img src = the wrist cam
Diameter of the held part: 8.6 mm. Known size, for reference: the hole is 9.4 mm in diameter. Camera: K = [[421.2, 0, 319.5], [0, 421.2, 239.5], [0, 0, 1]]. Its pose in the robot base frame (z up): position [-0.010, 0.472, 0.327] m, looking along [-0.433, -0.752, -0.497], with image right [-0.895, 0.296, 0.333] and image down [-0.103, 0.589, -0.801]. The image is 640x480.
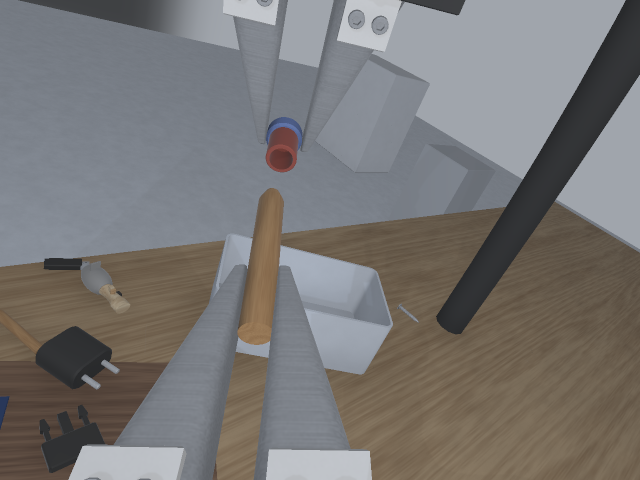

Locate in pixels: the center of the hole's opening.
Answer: (281, 159)
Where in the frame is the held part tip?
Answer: (272, 194)
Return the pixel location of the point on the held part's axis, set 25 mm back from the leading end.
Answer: (266, 239)
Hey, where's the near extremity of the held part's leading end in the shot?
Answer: (273, 188)
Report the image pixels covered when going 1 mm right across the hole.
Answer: 2.5
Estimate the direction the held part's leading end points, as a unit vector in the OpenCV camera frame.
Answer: [-0.02, -0.64, 0.77]
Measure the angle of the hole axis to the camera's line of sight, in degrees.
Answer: 29
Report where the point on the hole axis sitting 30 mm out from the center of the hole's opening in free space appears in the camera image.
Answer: (274, 201)
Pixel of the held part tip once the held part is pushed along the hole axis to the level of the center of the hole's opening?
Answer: (278, 156)
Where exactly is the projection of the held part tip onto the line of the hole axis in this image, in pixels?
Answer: (275, 196)
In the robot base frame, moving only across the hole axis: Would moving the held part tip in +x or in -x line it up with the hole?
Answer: -x
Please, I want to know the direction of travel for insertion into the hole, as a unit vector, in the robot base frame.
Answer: [-0.27, -0.95, 0.13]
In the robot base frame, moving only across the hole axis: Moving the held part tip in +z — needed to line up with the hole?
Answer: no
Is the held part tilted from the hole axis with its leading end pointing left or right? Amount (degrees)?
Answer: 1° left
